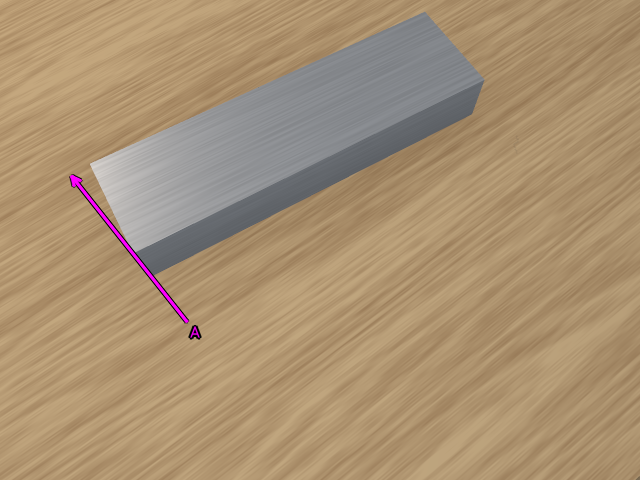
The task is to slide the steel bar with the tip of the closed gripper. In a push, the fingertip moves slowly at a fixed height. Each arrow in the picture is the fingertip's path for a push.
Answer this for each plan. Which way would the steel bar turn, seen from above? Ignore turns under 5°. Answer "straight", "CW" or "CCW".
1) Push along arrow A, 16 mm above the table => CW
